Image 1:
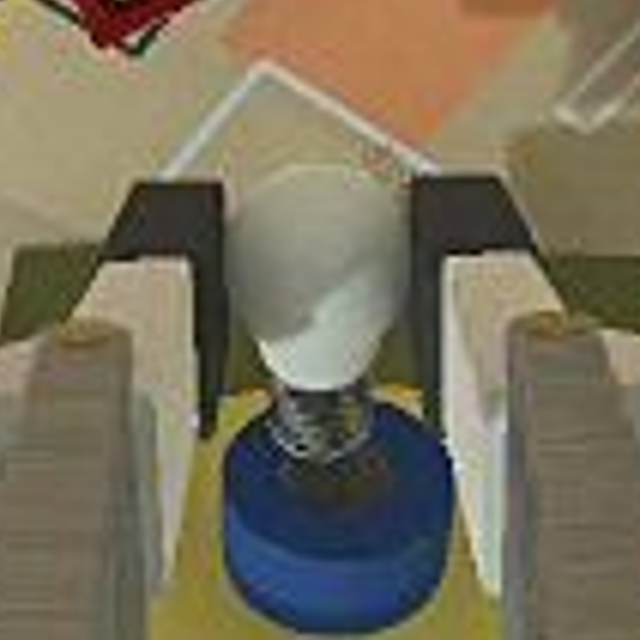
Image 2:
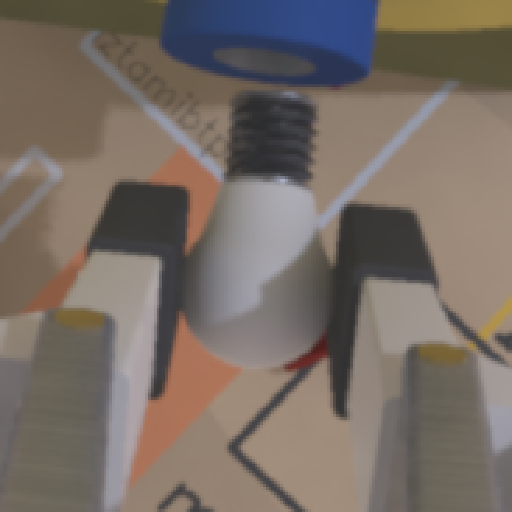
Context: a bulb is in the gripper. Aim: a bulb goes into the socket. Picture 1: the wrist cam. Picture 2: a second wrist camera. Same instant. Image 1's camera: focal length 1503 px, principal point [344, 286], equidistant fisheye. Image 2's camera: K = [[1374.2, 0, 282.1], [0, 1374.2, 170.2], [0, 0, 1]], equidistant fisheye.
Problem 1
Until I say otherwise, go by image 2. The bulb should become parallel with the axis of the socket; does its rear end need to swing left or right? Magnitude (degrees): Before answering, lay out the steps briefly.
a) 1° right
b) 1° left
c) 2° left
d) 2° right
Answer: Leading end at [275, 101]
30 mm back along its center line: [253, 331]
If it were straight, that would be at [243, 331]
The difference has a component of 9.4 px right
At about 7.93 px/mm, that's 9.4 / 7.93 = 1.2 mm
Its rear end leans asin(1.2 / 30) = 2° that way, so its leading end points left
Final answer: c
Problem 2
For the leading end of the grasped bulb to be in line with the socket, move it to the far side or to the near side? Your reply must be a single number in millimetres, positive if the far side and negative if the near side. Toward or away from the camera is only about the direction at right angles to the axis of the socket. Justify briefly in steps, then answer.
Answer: Image 2: leading end at [275, 101], socket at [264, 61]
Image 1: leading end at [320, 422], socket at [338, 472]
Let g be the gap along the axis, d the offset away from image 2's camera, and s the offset to the right in image 2
s ≈ 2.1 mm
In image 2 it looks 4.8 mm out along the axis: 0.97 g + 0.22 d = 4.8
In image 1 it looks 5.5 mm out along the axis: 0.69 g + 0.72 d - 0.04 s = 5.5
Solving: g = 4.1 mm, d = 3.9 mm
Final answer: -3.9
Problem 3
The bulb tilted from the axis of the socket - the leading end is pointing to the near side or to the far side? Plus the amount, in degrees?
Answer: Far side, 4°
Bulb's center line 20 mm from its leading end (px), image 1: [318, 294]
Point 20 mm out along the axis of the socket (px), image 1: [345, 339]
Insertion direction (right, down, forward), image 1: [-0.04, 0.77, 0.63]
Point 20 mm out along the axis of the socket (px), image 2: [242, 216]
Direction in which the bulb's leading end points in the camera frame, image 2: [0.09, -0.97, 0.22]
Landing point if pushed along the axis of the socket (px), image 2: [279, 70]
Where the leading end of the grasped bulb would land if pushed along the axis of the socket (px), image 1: [319, 447]
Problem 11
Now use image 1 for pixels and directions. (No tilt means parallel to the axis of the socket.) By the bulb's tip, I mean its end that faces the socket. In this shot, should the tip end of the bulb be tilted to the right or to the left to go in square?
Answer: It should be tilted to the left.
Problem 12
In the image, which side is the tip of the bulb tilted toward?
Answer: Right
